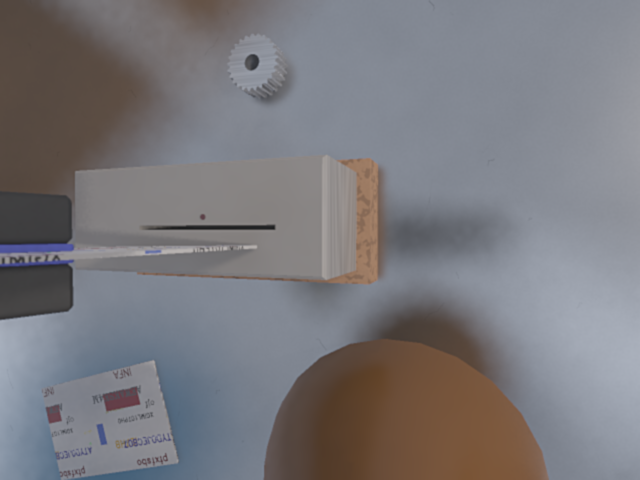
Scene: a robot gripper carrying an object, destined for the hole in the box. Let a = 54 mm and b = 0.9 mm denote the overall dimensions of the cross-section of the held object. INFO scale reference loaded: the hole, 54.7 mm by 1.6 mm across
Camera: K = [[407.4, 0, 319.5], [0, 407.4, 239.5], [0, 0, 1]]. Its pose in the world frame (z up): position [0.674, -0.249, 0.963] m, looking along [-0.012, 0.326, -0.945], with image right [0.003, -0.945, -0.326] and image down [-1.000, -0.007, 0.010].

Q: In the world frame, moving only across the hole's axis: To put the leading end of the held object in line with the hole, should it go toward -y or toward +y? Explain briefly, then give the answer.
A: Move toward the bottom of the picture ≈ -6.8 mm, along [-1.00, -0.01, 0.00]
Move further from the camera ≈ -5.1 mm, along [-0.01, 1.00, 0.00]
y: -6.8 × -0.01 + -5.1 × 1.0 = -5.0 mm
Answer: -y
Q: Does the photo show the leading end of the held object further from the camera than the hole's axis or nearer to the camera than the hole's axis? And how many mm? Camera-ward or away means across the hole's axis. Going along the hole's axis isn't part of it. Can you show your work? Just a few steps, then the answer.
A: Tip at (187, 247), hole at (203, 227)
Gap along the axis ≈ 2.1 mm
Pushed straight in, it lands at (190, 247)
Its miss has a component of 12.4 px further from the camera
Scale that way ≈ 2.44 px/mm
Offset = 12.4 / 2.44 = 5.1 mm
Answer: 5.1 mm further
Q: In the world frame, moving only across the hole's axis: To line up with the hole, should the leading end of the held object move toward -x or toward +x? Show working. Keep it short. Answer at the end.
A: Move toward the bottom of the picture ≈ -6.8 mm, along [-1.00, -0.01, 0.00]
Move further from the camera ≈ -5.1 mm, along [-0.01, 1.00, 0.00]
x: -6.8 × -1.0 + -5.1 × -0.01 = 6.9 mm
Answer: +x
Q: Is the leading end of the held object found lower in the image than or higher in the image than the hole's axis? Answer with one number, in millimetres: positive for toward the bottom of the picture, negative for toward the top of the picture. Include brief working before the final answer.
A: Tip at (187, 247), hole at (203, 227)
Gap along the axis ≈ 2.1 mm
Pushed straight in, it lands at (190, 247)
Its miss has a component of 19.5 px toward the bottom of the picture
Scale that way ≈ 2.88 px/mm
Offset = 19.5 / 2.88 = 6.8 mm
Answer: 6.8
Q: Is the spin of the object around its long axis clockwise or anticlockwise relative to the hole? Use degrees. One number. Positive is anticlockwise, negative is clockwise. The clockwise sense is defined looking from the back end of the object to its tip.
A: 1
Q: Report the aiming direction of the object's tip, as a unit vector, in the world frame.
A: [0.00, 0.00, -1.00]
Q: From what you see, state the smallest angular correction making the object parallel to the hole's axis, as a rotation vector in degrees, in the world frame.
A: [0, 0, 0]
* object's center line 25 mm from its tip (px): (131, 249)
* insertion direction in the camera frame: [0.33, -0.01, 0.95]
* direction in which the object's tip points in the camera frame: [0.33, -0.01, 0.95]
